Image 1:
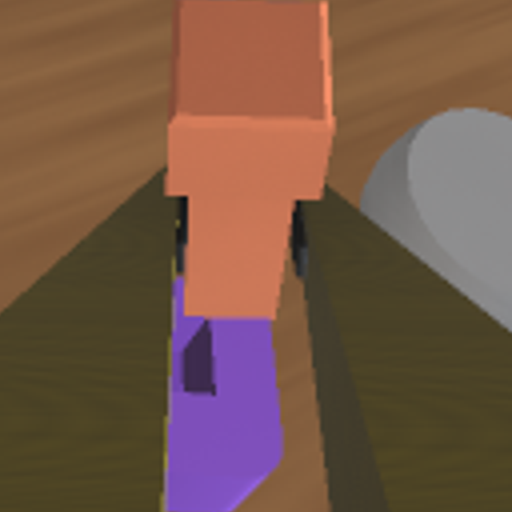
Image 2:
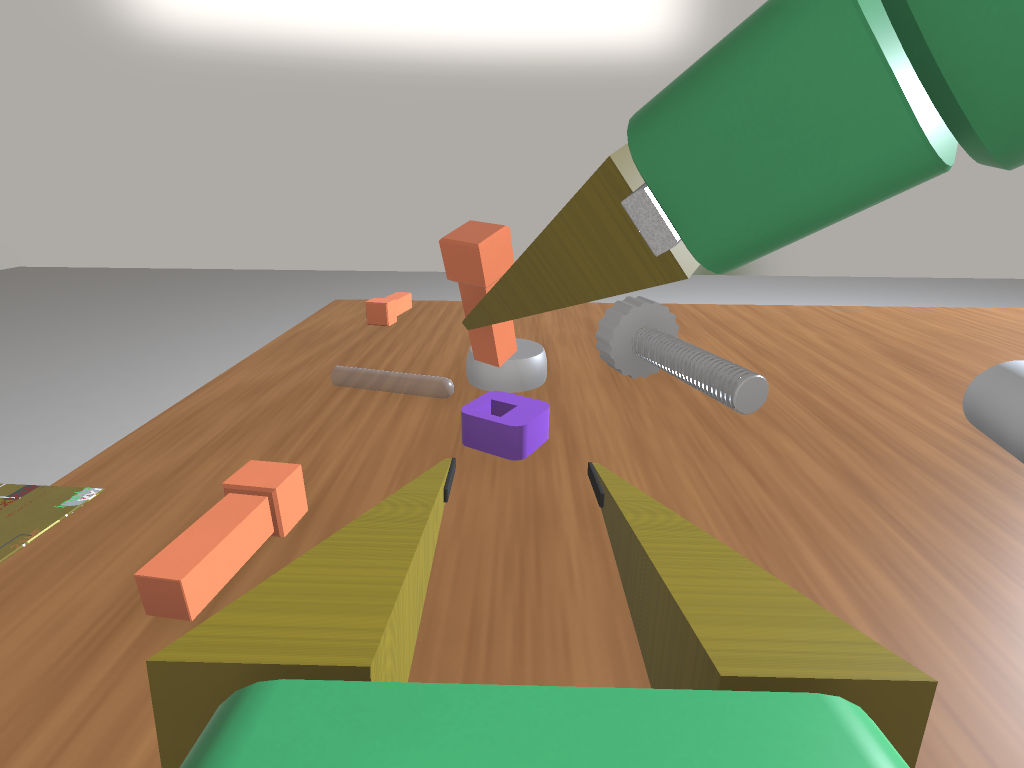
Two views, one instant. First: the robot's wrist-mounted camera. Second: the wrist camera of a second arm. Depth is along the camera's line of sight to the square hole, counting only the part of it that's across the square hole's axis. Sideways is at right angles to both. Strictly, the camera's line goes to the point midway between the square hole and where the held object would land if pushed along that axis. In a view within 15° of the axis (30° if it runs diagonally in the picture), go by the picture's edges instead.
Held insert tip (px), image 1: (229, 276)
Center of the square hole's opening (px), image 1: (172, 349)
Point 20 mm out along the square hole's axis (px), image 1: (213, 293)
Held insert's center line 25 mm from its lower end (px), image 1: (237, 194)
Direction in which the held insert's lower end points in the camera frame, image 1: [-0.03, 0.64, 0.77]
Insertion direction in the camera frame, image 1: [-0.35, 0.64, 0.69]
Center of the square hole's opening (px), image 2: (495, 407)
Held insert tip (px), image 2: (495, 355)
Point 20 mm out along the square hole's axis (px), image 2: (495, 366)
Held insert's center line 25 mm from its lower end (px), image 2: (487, 306)
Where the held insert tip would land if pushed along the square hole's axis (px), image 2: (496, 406)
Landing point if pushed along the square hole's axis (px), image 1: (176, 348)

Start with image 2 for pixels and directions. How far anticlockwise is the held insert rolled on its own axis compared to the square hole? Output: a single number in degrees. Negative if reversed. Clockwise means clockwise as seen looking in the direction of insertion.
-4.5

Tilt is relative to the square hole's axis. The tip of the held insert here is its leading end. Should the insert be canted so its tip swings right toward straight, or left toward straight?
Left

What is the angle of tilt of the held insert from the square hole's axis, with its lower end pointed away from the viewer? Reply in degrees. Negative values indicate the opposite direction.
16.9

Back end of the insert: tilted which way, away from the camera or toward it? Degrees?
Toward the camera, 16.9°
